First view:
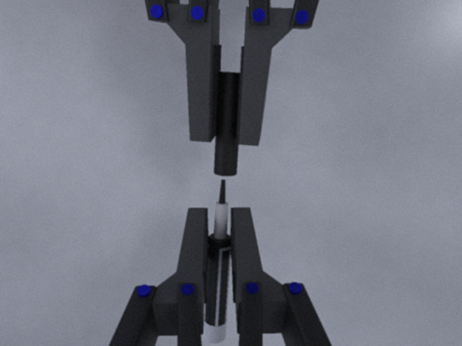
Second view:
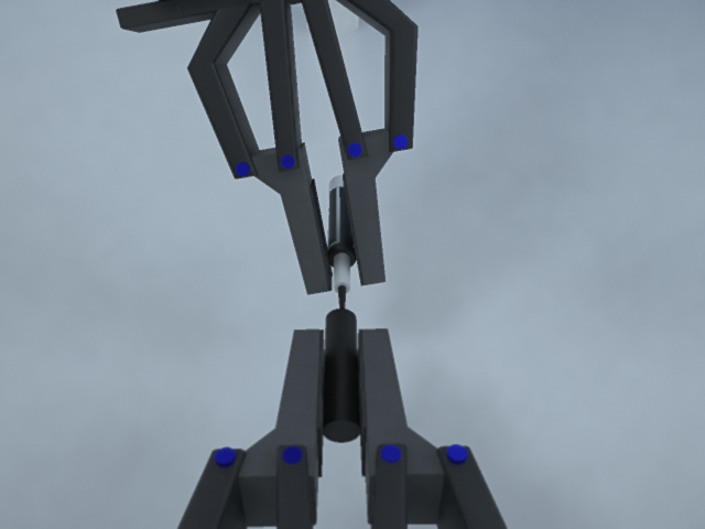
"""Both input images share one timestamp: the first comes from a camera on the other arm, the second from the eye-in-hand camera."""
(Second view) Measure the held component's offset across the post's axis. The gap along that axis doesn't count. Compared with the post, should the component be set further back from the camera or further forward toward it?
Further forward
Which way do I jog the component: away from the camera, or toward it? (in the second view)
toward
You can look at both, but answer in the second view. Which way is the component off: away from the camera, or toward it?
away
